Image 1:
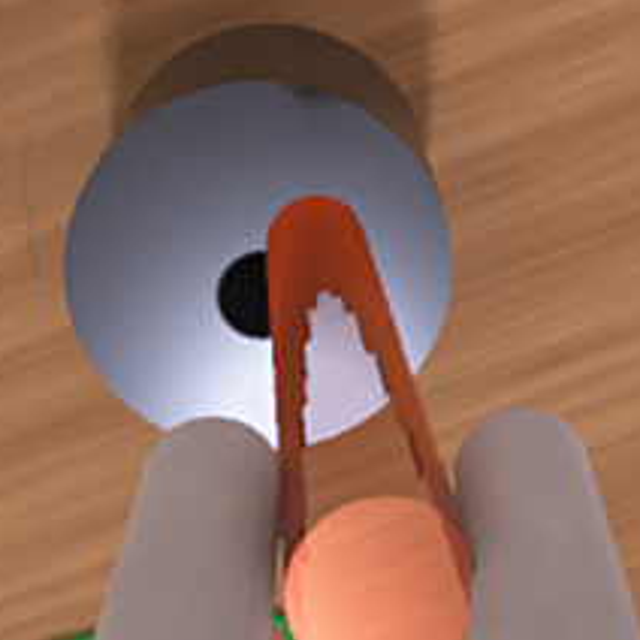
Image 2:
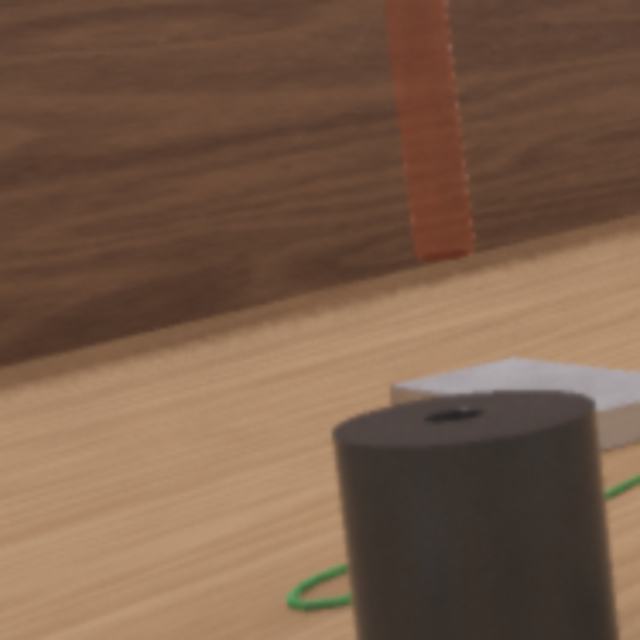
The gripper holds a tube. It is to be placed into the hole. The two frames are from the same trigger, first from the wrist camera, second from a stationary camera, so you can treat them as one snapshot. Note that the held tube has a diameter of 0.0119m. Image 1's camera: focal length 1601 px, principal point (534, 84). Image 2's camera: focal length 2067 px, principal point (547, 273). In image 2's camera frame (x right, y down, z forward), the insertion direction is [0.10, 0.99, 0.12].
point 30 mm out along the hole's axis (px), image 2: (437, 274)
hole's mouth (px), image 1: (263, 295)
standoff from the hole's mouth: 36 mm
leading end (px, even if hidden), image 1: (315, 241)
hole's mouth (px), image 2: (453, 415)
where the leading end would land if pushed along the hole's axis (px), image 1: (315, 173)
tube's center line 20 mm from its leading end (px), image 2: (433, 157)

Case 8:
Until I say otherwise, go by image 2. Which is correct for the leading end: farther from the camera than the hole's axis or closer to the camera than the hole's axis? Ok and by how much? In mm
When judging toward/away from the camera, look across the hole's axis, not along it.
20 mm closer

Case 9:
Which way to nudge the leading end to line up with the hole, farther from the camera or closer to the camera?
farther
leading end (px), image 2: (445, 256)
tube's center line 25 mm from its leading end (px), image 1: (325, 292)
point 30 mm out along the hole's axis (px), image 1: (256, 368)
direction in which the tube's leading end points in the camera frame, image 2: [0.11, 0.98, 0.19]
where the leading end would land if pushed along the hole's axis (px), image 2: (465, 431)
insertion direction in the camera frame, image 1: [-0.13, -0.18, 0.97]

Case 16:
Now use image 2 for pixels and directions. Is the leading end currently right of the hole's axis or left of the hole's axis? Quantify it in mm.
2 mm right

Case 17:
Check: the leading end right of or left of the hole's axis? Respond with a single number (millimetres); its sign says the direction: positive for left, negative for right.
-2

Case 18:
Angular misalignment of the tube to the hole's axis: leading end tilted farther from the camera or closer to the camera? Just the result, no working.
farther

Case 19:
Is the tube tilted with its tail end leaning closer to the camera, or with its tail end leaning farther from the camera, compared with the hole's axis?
closer

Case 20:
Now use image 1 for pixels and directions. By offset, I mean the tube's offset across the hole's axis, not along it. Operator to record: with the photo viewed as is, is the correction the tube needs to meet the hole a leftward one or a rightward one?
Leftward

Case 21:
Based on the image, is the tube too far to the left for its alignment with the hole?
No
